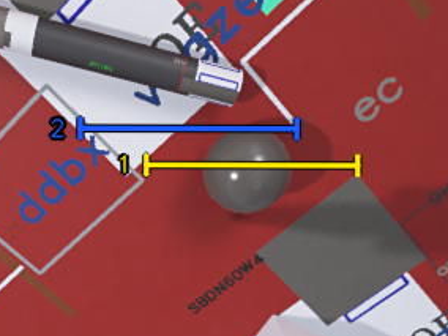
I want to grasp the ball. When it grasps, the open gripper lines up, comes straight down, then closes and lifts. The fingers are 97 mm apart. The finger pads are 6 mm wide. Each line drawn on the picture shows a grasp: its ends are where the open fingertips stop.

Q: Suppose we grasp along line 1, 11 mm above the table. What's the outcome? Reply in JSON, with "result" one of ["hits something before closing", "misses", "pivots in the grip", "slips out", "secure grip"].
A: {"result": "secure grip"}
